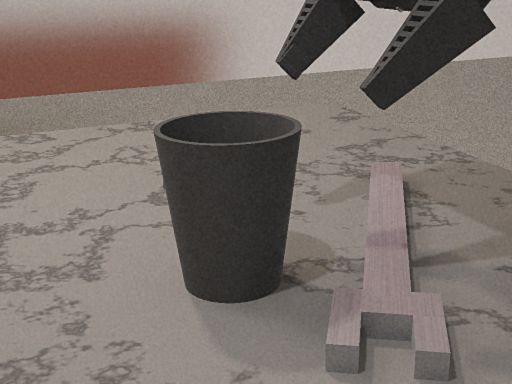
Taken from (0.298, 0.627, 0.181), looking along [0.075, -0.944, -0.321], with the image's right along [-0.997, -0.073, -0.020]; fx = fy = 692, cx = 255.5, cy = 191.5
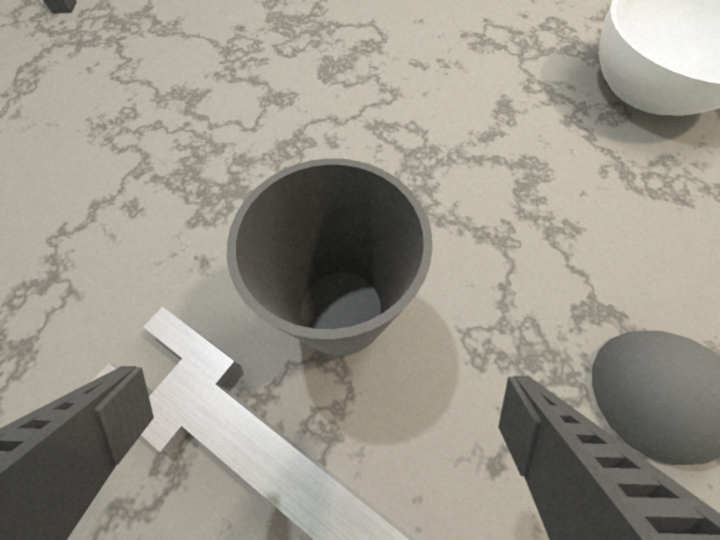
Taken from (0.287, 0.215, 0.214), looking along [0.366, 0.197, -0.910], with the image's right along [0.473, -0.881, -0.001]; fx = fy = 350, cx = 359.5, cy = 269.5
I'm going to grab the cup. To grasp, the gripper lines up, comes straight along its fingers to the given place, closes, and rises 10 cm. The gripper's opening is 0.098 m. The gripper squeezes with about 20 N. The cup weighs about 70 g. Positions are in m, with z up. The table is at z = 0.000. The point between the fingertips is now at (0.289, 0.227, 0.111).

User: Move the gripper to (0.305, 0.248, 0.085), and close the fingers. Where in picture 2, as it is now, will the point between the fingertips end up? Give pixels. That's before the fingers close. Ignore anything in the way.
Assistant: (303, 336)

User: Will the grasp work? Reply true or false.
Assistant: false
